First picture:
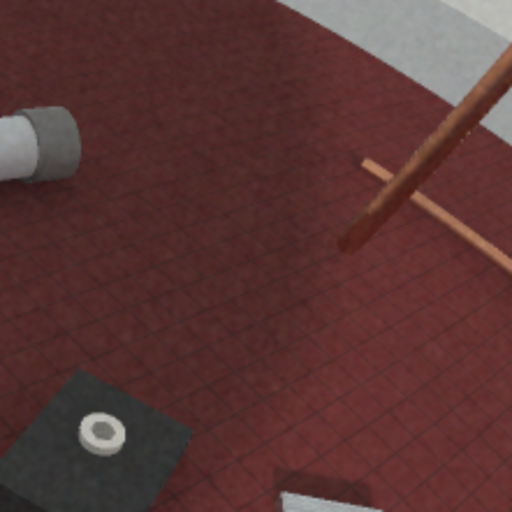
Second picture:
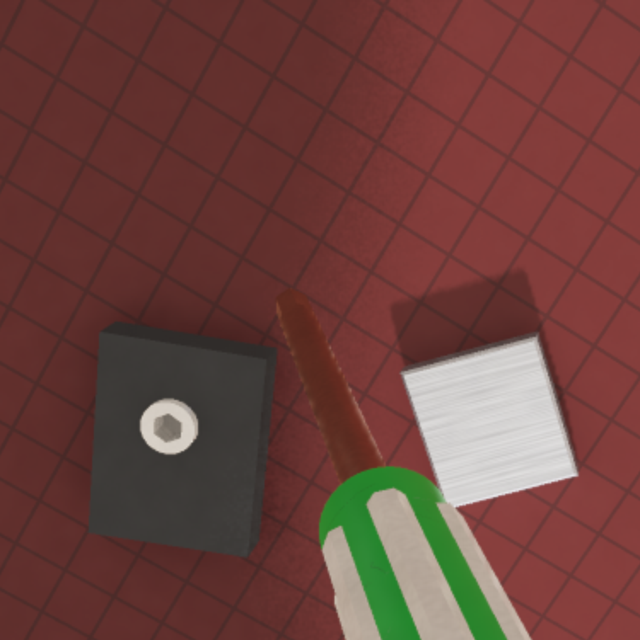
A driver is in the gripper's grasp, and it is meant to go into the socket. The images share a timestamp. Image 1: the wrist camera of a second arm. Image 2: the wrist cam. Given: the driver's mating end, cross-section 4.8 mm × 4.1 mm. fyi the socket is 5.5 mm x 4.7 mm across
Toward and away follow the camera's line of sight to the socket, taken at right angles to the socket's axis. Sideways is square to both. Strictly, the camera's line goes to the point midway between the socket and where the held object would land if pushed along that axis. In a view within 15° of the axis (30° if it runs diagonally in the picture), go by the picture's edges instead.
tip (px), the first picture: [343, 247]
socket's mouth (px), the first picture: [103, 430]
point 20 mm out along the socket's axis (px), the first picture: [127, 357]
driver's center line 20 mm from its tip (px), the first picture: [408, 179]
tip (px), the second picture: [291, 303]
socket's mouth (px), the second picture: [167, 428]
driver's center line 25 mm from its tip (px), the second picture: [311, 351]
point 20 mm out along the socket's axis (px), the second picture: [129, 463]
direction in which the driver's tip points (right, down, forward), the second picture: [-0.33, -0.35, 0.88]
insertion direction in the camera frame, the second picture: [-0.03, -0.32, 0.95]
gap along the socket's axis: 0.040 m
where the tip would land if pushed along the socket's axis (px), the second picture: [344, 254]
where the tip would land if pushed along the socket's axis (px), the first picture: [275, 393]
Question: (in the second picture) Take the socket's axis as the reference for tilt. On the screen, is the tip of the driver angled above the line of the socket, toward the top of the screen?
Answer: Yes
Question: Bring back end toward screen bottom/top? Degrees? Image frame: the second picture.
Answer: Toward screen top, 3°
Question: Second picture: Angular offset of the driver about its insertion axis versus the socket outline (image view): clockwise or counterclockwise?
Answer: counterclockwise
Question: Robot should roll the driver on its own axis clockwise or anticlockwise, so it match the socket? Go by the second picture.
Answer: clockwise
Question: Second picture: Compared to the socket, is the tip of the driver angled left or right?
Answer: Left.
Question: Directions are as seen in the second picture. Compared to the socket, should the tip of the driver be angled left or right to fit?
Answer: Right.
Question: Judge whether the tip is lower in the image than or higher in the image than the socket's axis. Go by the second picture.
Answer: higher
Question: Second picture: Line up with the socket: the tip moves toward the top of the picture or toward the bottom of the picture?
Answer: down
